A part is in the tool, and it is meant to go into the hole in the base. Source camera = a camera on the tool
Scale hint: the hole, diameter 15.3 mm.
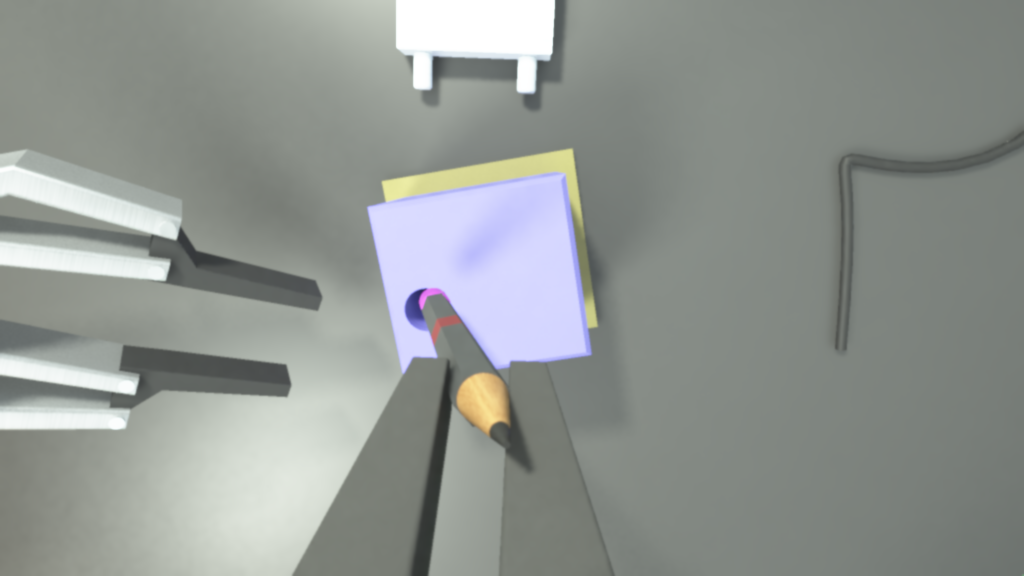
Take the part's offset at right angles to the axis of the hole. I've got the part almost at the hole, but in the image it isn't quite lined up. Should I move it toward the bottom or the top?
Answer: bottom
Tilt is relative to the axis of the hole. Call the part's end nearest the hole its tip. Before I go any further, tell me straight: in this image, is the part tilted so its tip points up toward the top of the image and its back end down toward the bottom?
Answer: No
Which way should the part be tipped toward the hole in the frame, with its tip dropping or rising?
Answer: rising
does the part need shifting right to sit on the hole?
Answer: no
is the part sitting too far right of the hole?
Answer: yes
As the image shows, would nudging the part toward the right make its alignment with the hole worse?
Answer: Yes
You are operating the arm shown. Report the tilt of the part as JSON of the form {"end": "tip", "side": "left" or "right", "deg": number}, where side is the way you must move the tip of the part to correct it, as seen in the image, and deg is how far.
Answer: {"end": "tip", "side": "right", "deg": 13}
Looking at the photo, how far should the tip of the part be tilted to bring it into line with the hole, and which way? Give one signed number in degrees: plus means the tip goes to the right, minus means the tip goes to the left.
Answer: 13°
